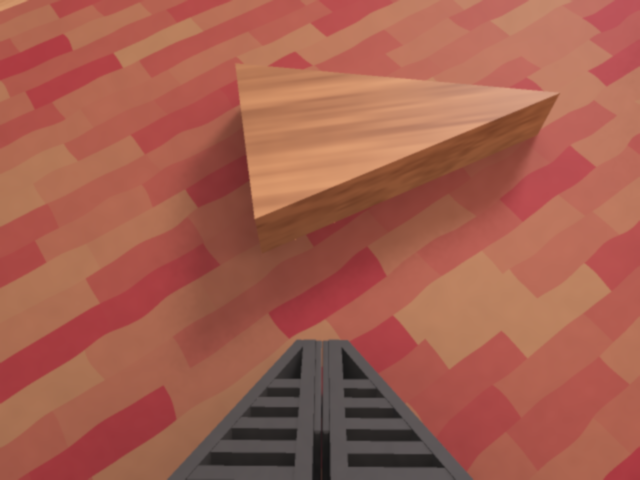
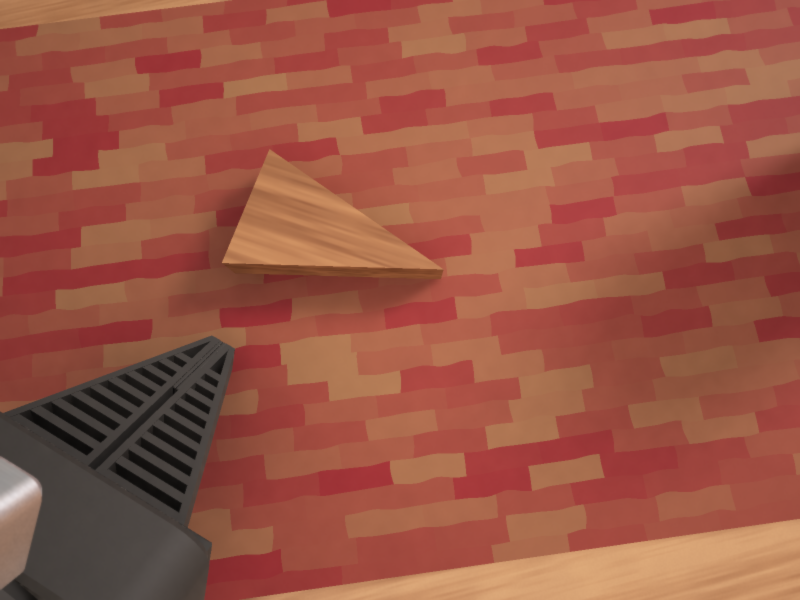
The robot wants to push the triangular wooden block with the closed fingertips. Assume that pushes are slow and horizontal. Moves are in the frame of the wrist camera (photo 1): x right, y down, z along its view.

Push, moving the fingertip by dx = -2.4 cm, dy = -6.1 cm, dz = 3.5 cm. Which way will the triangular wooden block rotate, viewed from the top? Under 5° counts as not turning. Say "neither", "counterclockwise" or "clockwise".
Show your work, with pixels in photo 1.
The push goes from [322, 366] to [239, 129].
In photo 1, it goes mostly up.
The center of mass is at [351, 141]. Projected to the push's height, it's at [350, 147].
The push's line passes left of the center of mass.
Pushing up, left of the center of mass, turns it clockwise.
Answer: clockwise

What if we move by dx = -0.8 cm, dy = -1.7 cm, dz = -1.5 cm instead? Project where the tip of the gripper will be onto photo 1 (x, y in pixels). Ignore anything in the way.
[281, 300]

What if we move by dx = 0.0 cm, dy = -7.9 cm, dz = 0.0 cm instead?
[322, 13]

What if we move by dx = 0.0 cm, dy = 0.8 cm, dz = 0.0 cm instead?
[322, 404]

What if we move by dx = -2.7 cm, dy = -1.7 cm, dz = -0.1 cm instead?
[202, 293]
